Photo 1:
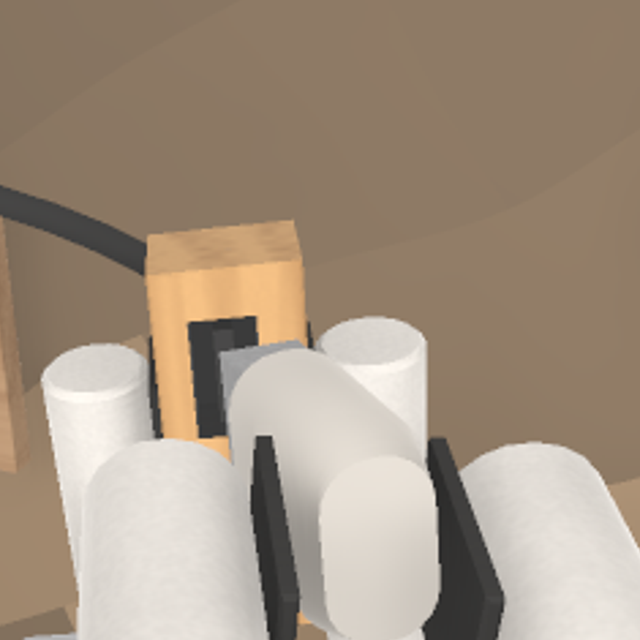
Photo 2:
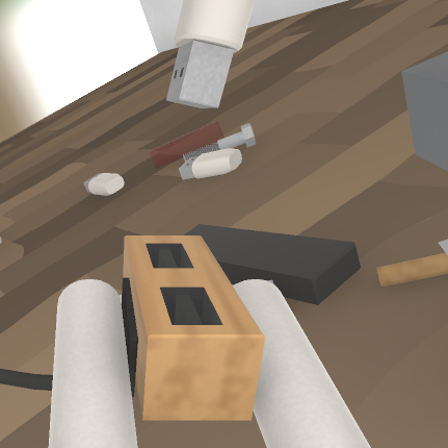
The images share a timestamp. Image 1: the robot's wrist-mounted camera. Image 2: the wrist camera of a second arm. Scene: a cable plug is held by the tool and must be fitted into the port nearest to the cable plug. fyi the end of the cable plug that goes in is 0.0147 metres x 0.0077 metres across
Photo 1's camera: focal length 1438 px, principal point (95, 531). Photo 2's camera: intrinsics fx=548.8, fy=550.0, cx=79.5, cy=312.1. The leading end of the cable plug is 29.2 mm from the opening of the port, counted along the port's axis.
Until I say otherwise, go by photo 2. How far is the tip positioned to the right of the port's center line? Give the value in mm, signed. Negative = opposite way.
2

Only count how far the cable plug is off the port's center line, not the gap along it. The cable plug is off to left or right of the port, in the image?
Right

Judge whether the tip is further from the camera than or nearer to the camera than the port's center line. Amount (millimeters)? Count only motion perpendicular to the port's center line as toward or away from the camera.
Further, 8 mm

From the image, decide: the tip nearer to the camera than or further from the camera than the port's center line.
Further

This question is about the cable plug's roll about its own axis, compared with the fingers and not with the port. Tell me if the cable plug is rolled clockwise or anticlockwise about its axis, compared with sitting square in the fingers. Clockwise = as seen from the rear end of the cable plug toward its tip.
Anticlockwise

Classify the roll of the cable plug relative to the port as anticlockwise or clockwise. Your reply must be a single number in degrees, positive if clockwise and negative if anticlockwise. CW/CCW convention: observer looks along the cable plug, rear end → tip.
0

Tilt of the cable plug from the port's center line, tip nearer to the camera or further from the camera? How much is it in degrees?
Nearer, 8 degrees

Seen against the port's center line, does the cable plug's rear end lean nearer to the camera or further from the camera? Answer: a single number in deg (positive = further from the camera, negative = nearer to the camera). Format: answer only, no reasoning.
8

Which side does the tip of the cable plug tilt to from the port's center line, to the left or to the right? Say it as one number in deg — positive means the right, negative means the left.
-10

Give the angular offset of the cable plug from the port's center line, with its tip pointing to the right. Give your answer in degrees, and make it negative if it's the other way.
-10

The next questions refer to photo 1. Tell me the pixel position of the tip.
(264, 417)

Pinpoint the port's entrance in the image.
(226, 378)

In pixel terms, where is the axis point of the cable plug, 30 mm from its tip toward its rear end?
(357, 526)

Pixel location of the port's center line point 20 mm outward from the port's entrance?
(232, 451)

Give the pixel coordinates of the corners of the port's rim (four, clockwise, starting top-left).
(186, 322), (256, 315), (265, 433), (198, 439)

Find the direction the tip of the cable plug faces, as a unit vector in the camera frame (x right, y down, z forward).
[-0.14, -0.36, 0.92]

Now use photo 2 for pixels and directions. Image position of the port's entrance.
(168, 255)

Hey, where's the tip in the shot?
(190, 104)

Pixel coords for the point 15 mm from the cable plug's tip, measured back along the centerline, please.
(211, 22)

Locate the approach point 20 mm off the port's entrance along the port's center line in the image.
(175, 158)

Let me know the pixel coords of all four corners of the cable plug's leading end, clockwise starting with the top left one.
(166, 100), (178, 99), (218, 108), (200, 108)

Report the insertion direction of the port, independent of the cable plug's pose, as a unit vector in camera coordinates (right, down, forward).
[0.00, 0.90, 0.44]

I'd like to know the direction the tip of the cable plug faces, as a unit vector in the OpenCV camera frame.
[-0.20, 0.92, 0.34]

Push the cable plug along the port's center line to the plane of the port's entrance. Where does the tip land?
(179, 243)

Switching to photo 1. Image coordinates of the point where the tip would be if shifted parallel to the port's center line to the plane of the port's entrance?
(251, 313)
